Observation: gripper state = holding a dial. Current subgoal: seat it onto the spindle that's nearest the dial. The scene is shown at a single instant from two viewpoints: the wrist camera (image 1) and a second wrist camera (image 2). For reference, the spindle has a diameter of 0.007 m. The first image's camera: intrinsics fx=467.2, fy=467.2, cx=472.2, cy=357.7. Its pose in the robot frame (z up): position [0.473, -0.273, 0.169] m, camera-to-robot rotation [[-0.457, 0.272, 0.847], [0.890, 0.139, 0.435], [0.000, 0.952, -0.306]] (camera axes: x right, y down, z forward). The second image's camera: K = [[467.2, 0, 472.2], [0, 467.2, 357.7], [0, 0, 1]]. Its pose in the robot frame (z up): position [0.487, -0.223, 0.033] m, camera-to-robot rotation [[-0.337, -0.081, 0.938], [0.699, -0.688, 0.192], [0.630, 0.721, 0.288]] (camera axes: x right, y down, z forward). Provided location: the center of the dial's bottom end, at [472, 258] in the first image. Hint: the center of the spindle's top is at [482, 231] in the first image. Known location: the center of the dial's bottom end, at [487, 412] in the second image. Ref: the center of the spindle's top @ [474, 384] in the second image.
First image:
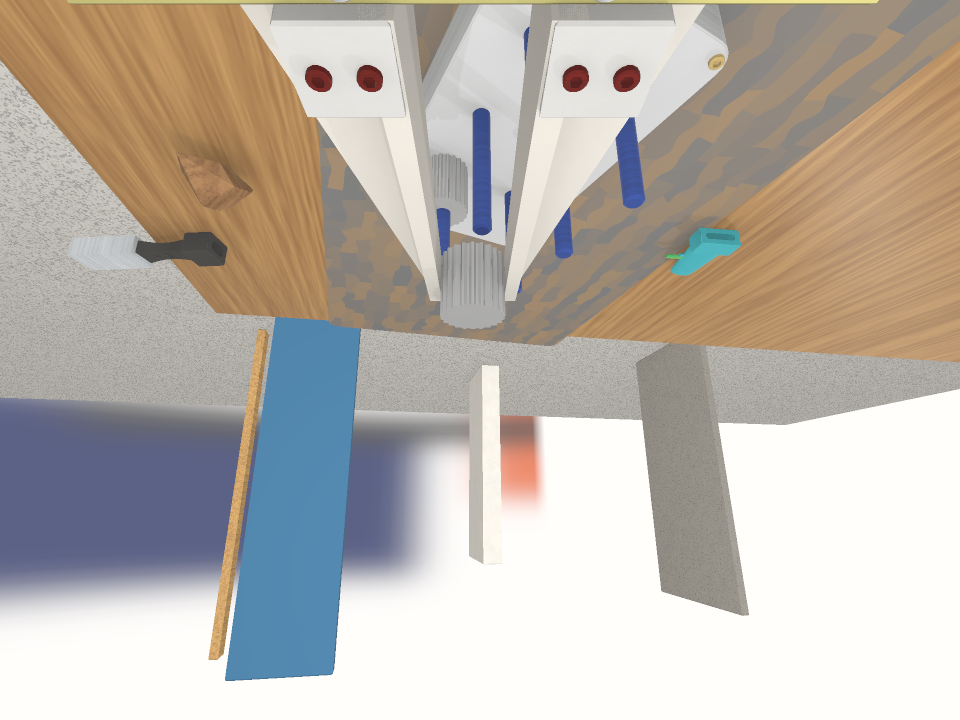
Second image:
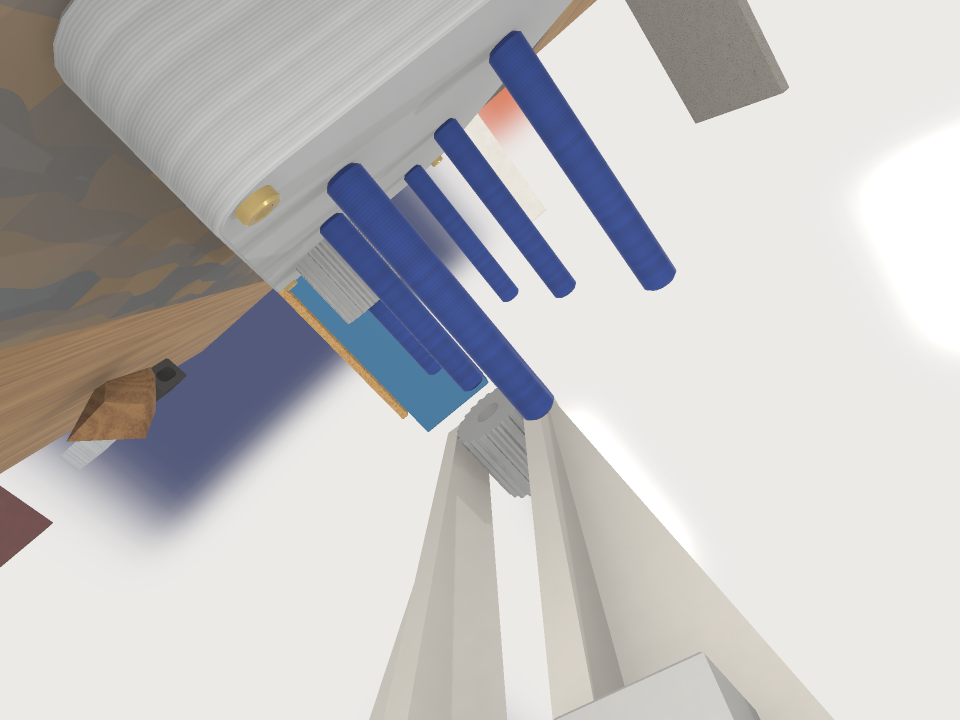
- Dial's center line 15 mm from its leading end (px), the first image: [472, 296]
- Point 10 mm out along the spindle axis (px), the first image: [482, 255]
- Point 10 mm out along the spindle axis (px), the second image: [498, 410]
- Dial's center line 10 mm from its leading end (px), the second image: [509, 436]
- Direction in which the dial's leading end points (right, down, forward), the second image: [-0.63, -0.72, -0.29]
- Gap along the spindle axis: 9.8 mm
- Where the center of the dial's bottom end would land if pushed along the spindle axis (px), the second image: [465, 387]
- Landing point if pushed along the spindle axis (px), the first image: [472, 234]
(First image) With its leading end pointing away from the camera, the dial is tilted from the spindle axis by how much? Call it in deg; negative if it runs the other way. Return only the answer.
0
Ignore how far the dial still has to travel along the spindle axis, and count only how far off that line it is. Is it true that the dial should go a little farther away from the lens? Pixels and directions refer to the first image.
No
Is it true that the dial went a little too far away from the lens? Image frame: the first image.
Yes
